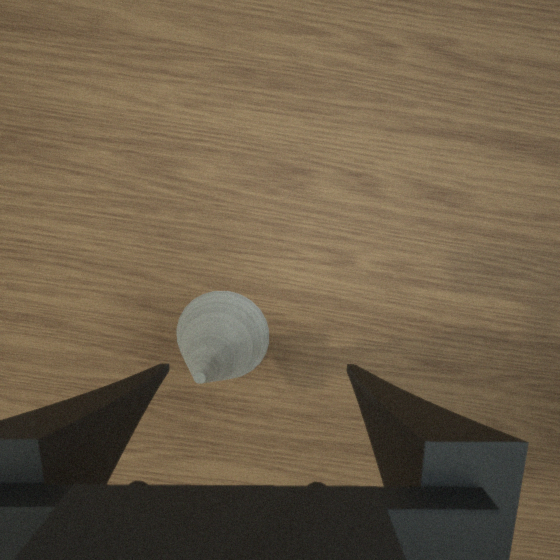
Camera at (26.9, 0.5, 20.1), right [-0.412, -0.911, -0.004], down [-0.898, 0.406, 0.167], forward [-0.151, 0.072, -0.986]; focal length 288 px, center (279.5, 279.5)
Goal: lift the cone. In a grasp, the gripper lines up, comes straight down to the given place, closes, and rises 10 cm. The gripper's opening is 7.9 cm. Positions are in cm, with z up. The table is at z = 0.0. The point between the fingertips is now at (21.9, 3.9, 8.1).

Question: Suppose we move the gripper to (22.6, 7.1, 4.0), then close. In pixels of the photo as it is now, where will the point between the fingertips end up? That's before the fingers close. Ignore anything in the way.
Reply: (209, 345)

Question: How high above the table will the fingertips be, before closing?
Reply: 4.0 cm

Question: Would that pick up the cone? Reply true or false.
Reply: false
